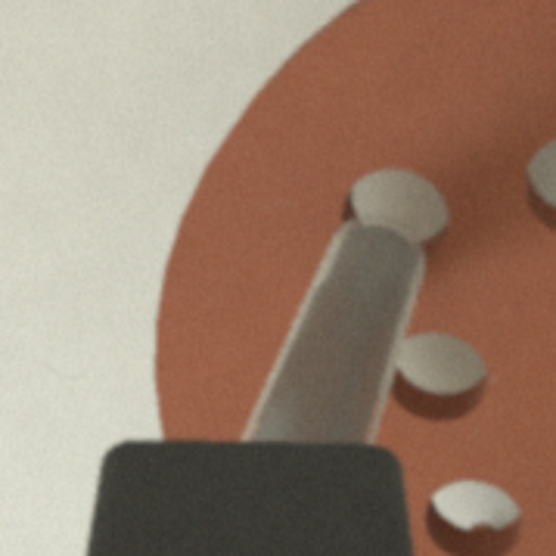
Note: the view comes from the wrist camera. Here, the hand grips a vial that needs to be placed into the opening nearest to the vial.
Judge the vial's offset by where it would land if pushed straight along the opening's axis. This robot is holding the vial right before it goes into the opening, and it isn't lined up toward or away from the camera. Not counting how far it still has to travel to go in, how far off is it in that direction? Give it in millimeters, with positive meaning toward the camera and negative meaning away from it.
-4.3 mm

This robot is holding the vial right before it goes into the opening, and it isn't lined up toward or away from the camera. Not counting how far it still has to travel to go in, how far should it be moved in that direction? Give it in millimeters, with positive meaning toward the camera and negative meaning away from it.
+4.3 mm
